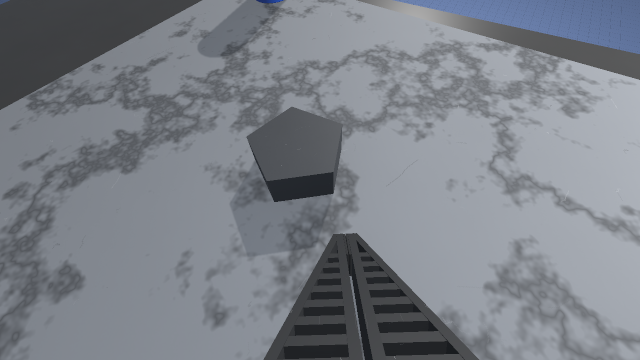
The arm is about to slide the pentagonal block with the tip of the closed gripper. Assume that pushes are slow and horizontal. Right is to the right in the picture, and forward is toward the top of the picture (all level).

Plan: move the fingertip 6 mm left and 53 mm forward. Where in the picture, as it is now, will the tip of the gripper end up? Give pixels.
(328, 151)

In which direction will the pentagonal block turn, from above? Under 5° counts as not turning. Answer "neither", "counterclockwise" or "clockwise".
counterclockwise
